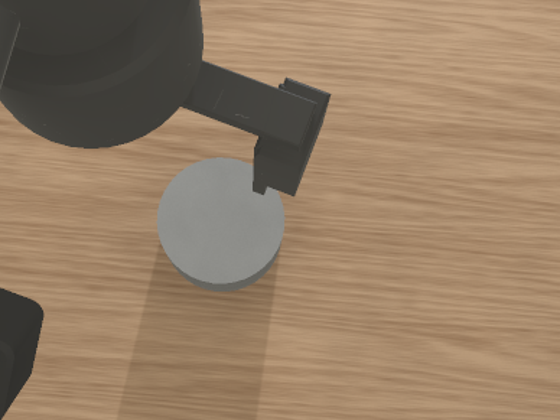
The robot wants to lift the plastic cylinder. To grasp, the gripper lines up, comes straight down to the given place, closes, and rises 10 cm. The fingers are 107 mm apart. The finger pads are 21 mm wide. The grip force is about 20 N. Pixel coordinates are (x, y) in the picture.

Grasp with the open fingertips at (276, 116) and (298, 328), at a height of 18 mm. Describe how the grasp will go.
It slips out as the fingers close.
